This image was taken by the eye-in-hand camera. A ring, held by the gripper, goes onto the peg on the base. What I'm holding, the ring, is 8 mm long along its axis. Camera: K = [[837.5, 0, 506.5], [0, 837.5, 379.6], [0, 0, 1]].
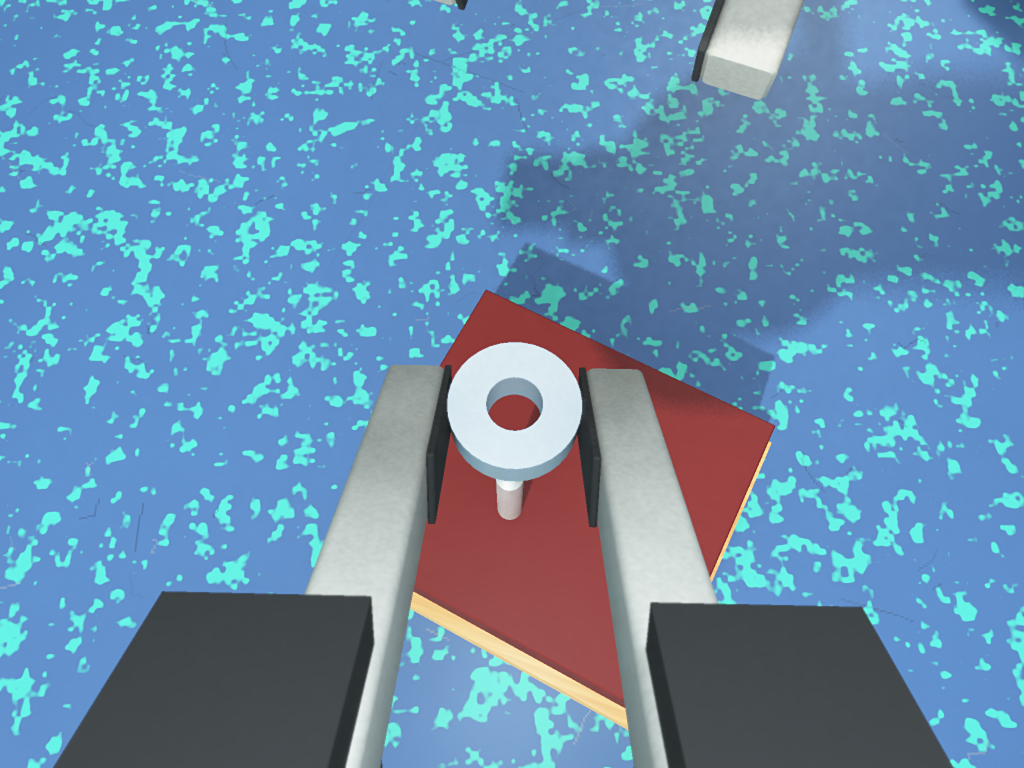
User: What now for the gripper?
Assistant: It's lined up and straight, so guide it straight on.
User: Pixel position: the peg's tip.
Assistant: (509, 475)
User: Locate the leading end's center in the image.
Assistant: (514, 419)
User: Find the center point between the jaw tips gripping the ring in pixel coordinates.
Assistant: (514, 395)
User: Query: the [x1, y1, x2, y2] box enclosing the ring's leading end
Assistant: [450, 361, 578, 481]
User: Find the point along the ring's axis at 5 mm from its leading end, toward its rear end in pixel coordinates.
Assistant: (514, 410)
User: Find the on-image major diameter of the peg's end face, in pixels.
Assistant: 17 px
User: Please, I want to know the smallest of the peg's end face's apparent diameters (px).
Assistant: 16 px
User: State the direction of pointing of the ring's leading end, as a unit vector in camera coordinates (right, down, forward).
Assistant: [0.00, 0.37, 0.93]
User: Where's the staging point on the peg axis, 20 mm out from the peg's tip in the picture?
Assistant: (510, 447)
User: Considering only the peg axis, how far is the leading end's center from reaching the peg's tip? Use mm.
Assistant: 36.4 mm
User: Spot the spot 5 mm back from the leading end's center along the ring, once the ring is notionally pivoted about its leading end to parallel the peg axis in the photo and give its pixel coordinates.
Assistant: (514, 410)
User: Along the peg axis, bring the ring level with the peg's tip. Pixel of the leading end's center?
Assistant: (513, 475)
